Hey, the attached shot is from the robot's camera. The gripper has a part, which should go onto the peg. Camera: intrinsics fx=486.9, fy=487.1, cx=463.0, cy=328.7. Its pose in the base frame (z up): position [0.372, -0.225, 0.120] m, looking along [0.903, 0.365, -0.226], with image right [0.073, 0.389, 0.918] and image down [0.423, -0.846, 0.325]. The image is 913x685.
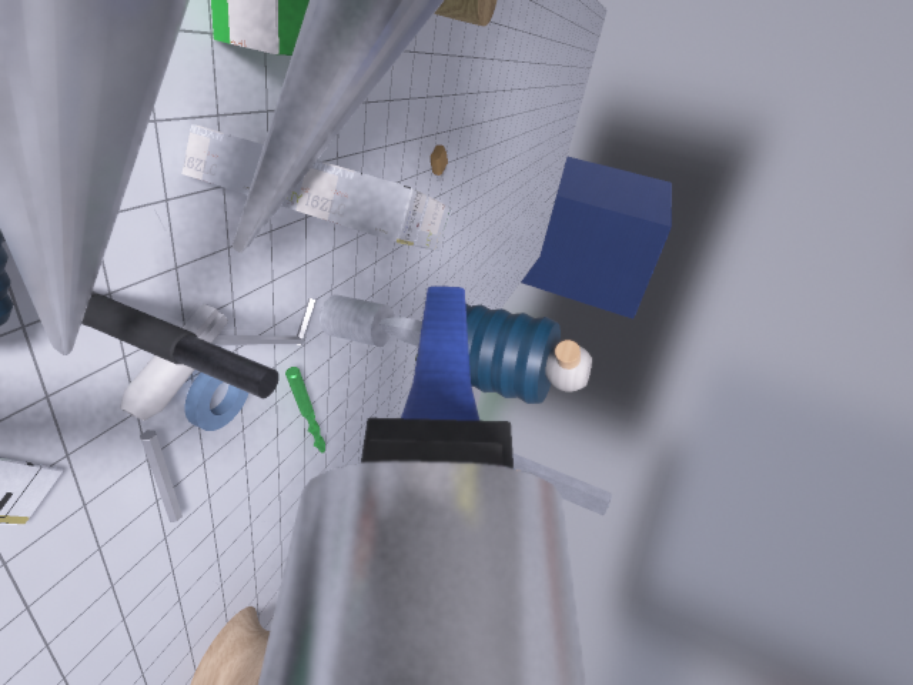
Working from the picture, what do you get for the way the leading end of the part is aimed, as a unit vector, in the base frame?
[0.18, -0.06, -0.98]
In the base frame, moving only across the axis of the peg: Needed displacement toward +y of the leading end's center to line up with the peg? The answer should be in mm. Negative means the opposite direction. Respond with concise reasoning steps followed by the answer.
Move toward the bottom of the picture ≈ 26.4 mm, along [0.22, -0.97, 0.00]
Move away from the viewer ≈ -13.1 mm, along [0.97, 0.22, 0.00]
y: 26.4 × -0.97 + -13.1 × 0.22 = -28.5 mm
Final answer: -28.5
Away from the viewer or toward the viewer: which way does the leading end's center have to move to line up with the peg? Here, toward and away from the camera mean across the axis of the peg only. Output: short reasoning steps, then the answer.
Leading end at (332,314), peg at (268,384)
Gap along the axis ≈ 2.7 mm
Pushed straight on, it lands at (325,312)
Its miss has a component of 22.2 px away from the viewer
Scale that way ≈ 1.7 px/mm
Offset = 22.2 / 1.7 = 13.1 mm
Final answer: toward
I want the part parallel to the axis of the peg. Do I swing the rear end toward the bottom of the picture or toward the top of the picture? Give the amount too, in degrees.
6° down
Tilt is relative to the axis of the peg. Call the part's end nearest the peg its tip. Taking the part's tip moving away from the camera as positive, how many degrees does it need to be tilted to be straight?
-9°
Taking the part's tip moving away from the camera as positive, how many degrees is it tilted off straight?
9°
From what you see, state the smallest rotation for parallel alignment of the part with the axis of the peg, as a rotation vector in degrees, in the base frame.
[4, 10, 0]
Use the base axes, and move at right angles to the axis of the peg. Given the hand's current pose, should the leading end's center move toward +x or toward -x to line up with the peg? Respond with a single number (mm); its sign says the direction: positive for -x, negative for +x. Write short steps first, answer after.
Move toward the bottom of the picture ≈ 26.4 mm, along [0.22, -0.97, 0.00]
Move away from the viewer ≈ -13.1 mm, along [0.97, 0.22, 0.00]
x: 26.4 × 0.22 + -13.1 × 0.97 = -6.9 mm
Final answer: 6.9
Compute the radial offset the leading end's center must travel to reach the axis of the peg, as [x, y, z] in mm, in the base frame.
[-6.8, -28.7, 0.0]
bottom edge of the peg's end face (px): (262,398)
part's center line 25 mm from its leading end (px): (400,329)
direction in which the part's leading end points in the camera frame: [-0.91, -0.19, 0.36]
